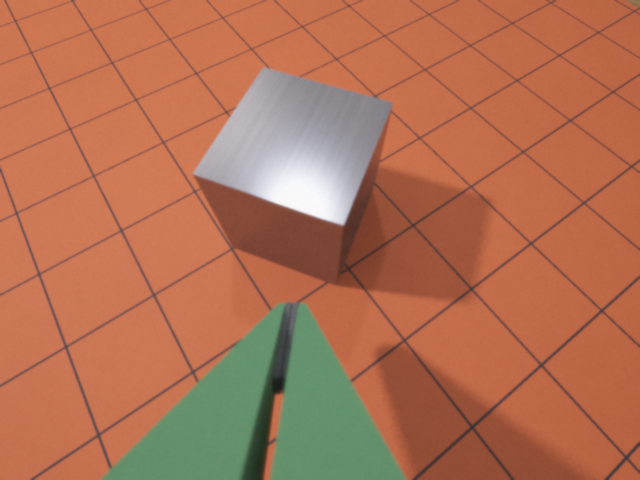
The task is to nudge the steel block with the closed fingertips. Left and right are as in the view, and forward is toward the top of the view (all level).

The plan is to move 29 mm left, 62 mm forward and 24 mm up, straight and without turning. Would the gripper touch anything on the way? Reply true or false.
true

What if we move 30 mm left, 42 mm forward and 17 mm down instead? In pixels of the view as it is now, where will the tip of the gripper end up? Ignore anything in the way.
(228, 221)

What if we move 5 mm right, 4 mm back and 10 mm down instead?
(308, 328)

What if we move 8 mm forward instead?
(293, 286)

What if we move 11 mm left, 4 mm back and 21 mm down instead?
(267, 333)

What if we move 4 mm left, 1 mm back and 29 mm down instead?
(288, 329)

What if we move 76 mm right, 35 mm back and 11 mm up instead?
(579, 432)
